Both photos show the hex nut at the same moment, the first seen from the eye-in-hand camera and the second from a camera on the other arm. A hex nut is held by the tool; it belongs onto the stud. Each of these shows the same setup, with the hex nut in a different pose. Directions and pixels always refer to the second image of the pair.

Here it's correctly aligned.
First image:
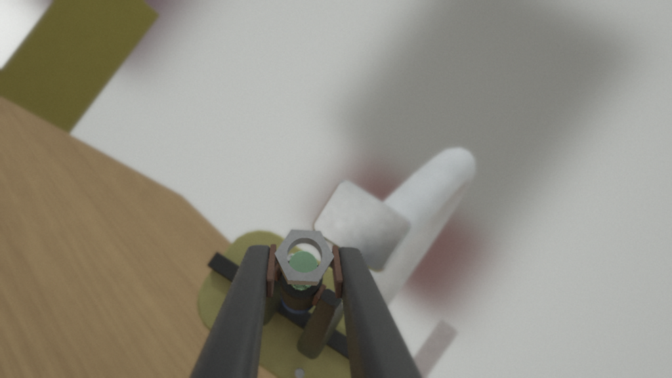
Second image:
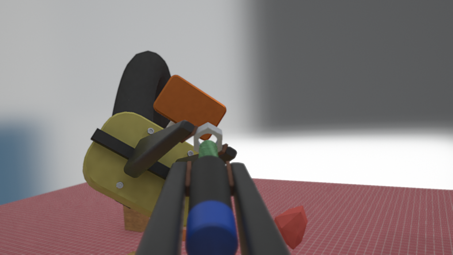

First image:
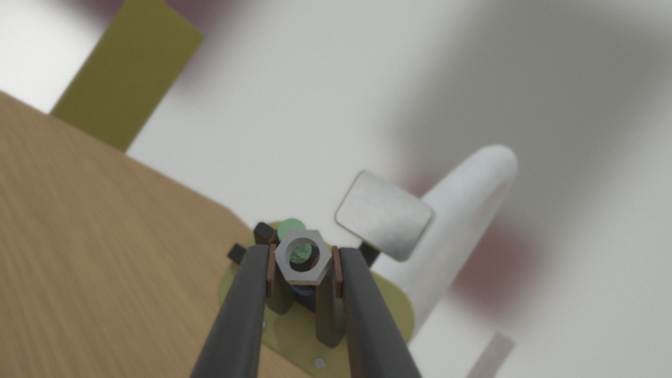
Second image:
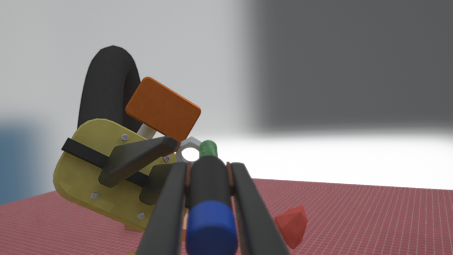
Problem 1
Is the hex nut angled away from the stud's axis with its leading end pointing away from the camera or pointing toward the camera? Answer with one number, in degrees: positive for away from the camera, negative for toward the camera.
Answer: -2
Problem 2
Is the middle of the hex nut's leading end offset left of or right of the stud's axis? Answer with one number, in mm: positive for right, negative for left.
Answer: -7.5
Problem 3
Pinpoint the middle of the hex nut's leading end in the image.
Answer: (190, 157)

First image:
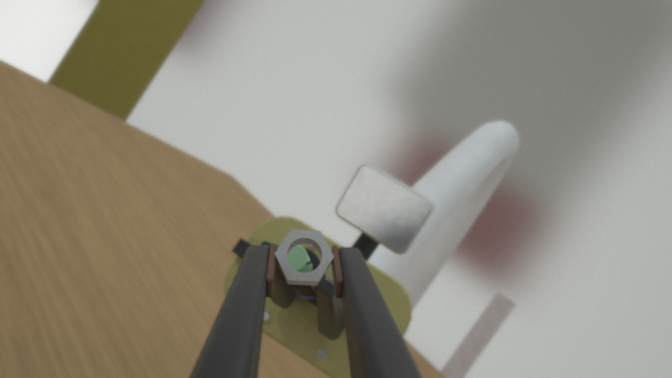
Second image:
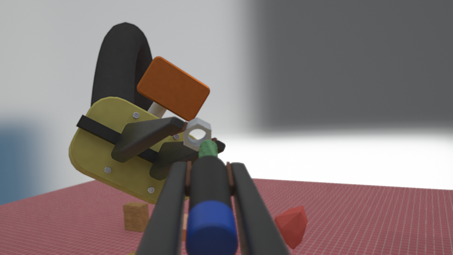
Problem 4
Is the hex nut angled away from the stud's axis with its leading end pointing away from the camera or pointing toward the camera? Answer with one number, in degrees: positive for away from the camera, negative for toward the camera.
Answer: 6
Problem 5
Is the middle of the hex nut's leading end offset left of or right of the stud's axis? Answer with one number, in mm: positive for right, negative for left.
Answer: -4.7
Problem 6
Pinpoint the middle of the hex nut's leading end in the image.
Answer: (197, 137)
